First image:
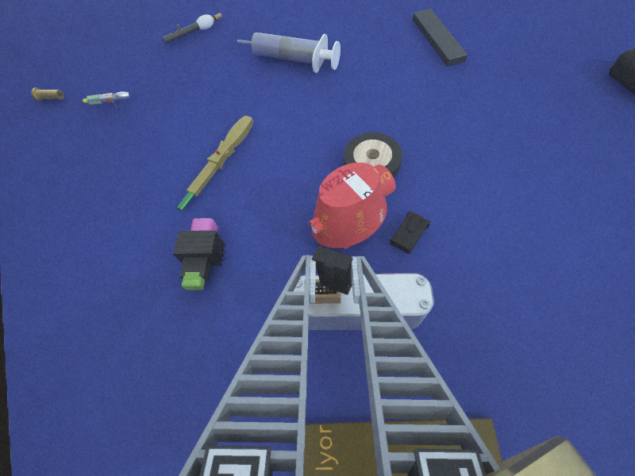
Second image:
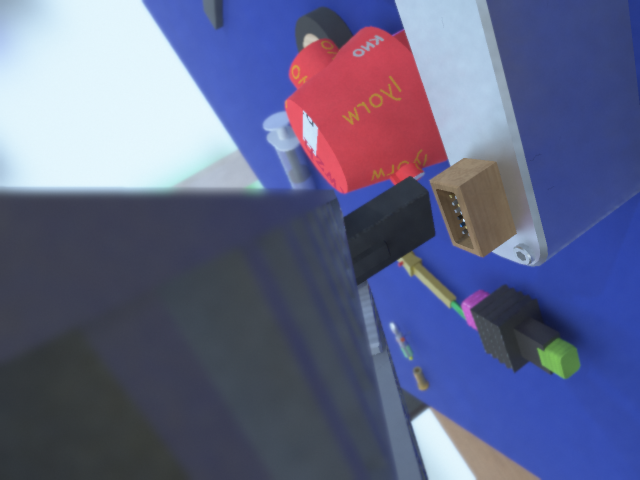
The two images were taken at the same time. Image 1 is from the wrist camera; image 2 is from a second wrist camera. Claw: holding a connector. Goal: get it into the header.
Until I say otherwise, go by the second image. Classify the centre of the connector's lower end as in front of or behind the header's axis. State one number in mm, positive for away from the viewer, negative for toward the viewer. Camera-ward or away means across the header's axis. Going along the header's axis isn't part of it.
-4.5
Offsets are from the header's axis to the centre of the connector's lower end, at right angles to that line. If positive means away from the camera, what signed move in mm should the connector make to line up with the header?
+4.5 mm
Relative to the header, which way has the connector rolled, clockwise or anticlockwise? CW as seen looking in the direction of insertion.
Clockwise
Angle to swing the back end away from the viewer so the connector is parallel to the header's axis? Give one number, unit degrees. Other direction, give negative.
-7
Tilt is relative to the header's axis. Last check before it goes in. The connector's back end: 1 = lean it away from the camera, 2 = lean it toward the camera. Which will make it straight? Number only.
2
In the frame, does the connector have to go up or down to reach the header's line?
It has to go down in the frame.
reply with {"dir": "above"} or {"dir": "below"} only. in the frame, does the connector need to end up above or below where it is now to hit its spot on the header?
{"dir": "below"}
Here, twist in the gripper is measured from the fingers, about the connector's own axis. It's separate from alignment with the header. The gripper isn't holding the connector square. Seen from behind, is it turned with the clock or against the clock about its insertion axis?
It's turned with the clock.
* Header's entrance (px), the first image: (322, 287)
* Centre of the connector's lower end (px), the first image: (336, 284)
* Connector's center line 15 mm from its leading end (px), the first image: (334, 270)
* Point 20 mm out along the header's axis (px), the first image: (319, 273)
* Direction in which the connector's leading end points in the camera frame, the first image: [0.12, 0.56, 0.82]
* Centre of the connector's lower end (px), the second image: (424, 206)
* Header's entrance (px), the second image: (454, 219)
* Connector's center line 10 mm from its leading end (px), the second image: (384, 231)
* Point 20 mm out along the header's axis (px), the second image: (384, 267)
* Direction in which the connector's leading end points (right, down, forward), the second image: [0.85, -0.53, 0.06]
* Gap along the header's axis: 6.4 mm
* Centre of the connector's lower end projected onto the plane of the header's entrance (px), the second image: (446, 191)
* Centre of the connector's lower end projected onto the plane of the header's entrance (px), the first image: (336, 289)
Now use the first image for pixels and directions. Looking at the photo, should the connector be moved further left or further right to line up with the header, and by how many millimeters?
Further left, 7.4 mm
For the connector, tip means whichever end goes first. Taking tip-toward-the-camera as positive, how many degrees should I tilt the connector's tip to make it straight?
-7 degrees
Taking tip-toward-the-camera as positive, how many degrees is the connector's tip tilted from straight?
7 degrees
